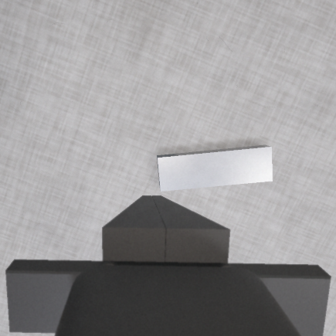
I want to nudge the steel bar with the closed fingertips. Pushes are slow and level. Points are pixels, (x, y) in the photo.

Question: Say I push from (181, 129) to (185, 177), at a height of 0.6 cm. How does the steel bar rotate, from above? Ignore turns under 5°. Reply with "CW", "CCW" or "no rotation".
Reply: CCW
